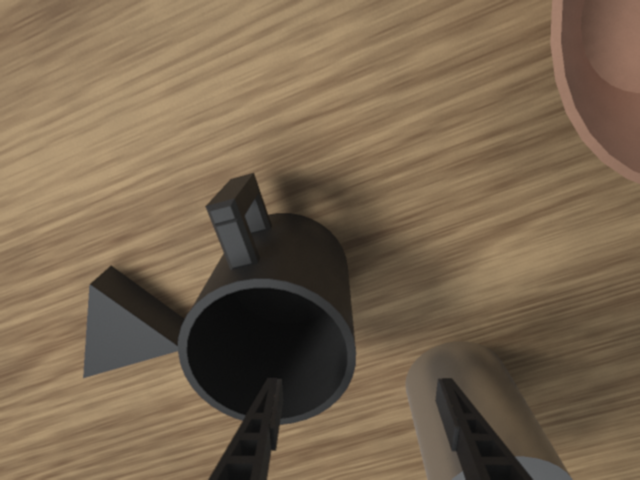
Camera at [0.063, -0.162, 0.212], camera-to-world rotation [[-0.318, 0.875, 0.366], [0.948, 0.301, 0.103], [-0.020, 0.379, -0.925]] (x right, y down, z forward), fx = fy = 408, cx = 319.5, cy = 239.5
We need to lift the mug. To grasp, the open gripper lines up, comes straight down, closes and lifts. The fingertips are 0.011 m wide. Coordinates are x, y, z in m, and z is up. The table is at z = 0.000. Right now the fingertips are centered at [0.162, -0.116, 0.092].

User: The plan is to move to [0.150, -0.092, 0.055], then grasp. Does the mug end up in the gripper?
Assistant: No.

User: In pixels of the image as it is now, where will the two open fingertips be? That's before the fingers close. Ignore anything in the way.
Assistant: [350, 324] and [477, 324]
